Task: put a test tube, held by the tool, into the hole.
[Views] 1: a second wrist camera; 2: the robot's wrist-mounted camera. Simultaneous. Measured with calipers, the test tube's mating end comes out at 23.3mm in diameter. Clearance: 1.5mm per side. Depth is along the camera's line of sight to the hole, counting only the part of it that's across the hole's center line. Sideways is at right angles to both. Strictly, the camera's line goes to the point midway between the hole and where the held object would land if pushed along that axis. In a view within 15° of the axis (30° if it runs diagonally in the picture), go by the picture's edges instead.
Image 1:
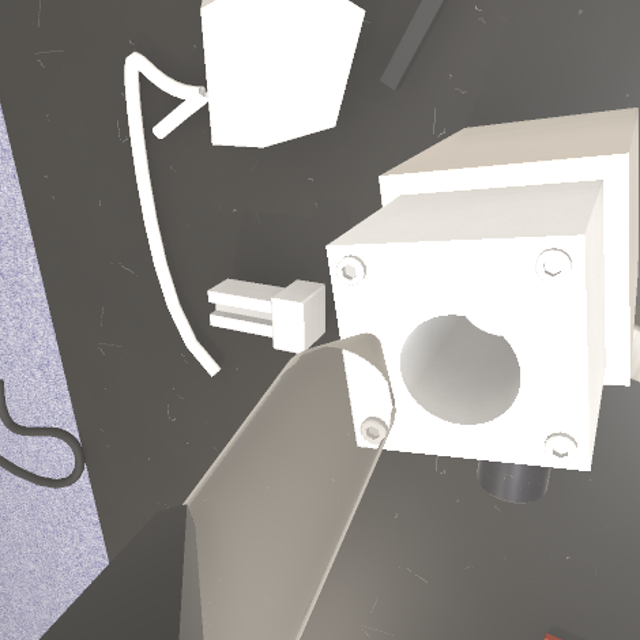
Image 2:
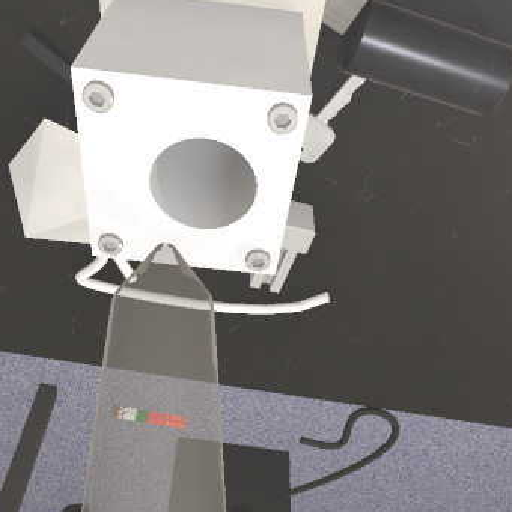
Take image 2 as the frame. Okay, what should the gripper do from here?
Tilt the test tube's back end 6 degrees left and 4 degrees farther from the camera, pivoting on its tip. Move the test tube 6.2 mm right and 18.2 mm closer to the camera. Then push it straight in.
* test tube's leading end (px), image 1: [368, 344]
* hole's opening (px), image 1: [458, 371]
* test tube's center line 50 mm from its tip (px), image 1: [275, 505]
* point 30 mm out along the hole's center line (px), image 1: [416, 444]
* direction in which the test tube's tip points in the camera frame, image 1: [0.36, -0.47, 0.81]
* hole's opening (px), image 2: [203, 186]
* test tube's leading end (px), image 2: [165, 251]
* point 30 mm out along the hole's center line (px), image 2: [190, 271]
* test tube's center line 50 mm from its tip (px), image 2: [158, 417]
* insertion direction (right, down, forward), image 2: [0.04, -0.70, 0.71]
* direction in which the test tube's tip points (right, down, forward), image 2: [-0.08, -0.67, 0.74]
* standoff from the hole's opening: 5.5 mm
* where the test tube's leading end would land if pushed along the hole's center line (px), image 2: [168, 238]
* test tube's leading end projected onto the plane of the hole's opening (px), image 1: [377, 334]
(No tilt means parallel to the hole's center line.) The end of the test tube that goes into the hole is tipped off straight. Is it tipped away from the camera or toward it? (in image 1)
toward
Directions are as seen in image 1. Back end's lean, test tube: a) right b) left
a
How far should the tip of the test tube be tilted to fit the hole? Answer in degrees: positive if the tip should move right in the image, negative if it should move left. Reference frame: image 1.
+6°
